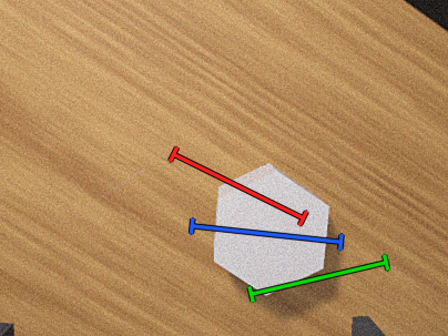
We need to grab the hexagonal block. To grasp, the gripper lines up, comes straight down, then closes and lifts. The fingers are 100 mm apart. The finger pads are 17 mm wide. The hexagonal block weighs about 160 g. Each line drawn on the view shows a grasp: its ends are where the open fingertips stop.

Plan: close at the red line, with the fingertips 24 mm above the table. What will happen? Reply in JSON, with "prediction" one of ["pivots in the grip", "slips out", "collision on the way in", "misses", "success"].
{"prediction": "collision on the way in"}
